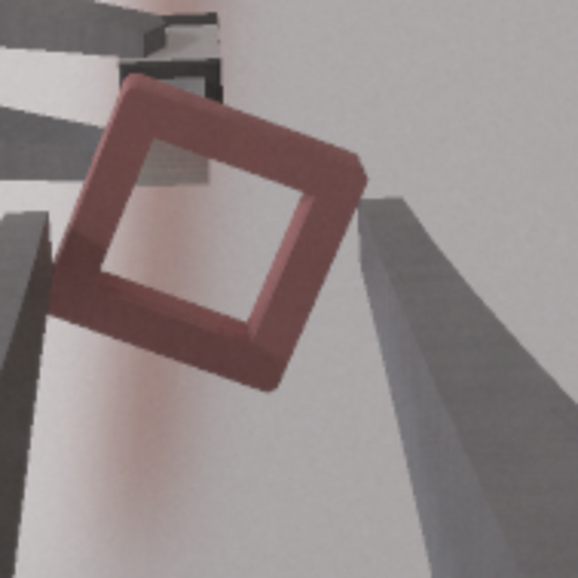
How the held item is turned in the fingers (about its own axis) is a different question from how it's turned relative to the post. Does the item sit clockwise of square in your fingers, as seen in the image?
Yes
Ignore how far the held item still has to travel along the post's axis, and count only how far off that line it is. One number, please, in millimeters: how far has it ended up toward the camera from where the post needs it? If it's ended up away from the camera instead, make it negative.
+2 mm
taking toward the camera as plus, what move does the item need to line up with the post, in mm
-2 mm
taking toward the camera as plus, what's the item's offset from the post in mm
+2 mm
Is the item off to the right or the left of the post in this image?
The right
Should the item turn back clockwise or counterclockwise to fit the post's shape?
counterclockwise
